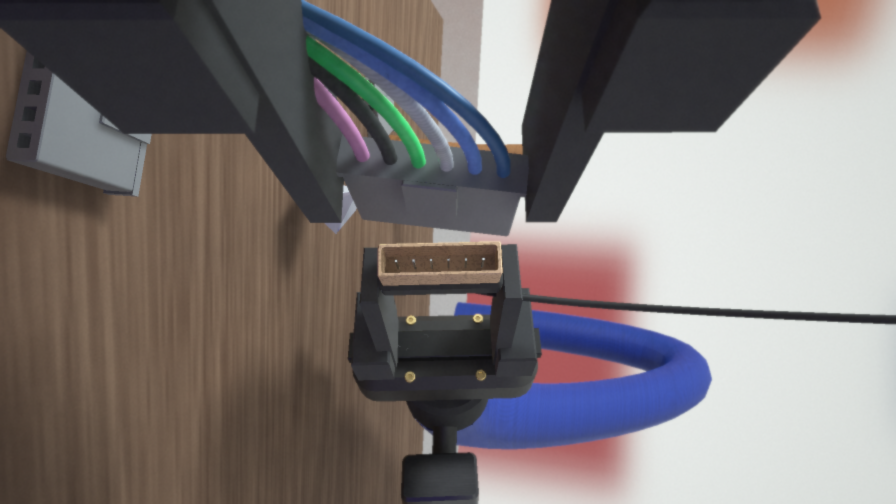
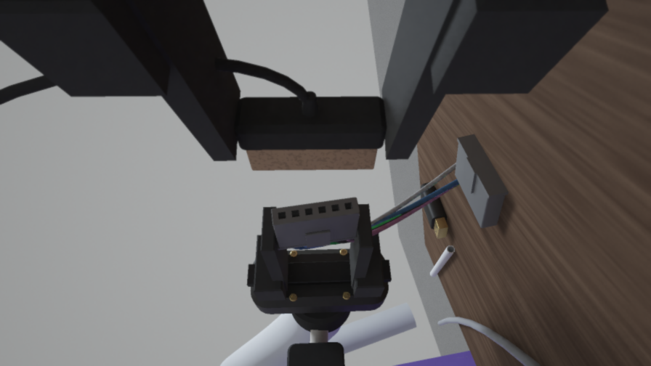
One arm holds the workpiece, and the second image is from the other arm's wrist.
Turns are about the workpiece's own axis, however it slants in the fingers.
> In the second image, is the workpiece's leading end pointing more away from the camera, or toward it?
Toward
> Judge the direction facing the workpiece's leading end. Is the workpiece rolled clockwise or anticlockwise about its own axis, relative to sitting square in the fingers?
Anticlockwise
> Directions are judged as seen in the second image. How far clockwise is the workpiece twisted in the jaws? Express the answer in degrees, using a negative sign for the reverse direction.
-7
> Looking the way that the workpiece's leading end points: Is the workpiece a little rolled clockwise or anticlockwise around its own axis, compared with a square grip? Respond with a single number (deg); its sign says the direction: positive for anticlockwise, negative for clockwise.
-7
